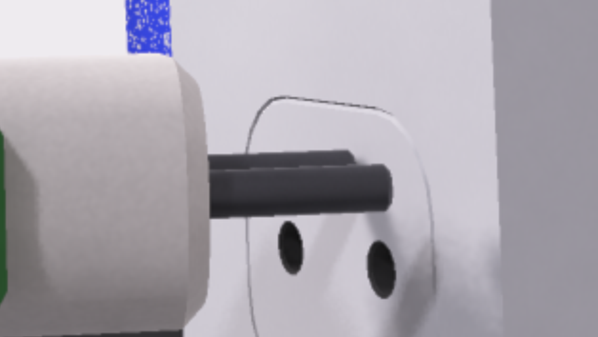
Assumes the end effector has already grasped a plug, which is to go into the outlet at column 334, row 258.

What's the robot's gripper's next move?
Swing the plug's rear end 4 deg down in the image and 19 deg towards the camera, pivoting on its tip. Move the plug 0.73 cm down in the image and 1.64 cm away from the camera. Then guide it straight in.

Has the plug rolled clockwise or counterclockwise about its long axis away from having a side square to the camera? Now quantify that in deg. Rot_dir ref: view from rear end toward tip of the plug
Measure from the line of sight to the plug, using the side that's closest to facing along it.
Clockwise, 5 deg
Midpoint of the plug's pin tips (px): (370, 179)
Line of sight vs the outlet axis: 62 deg
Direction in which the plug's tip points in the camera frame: [0.99, -0.02, 0.15]
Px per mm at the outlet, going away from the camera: 4.6
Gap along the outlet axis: 0.39 cm
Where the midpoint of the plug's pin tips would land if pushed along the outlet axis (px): (405, 175)
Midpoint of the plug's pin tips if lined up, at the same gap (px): (300, 262)
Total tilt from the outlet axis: 19 deg
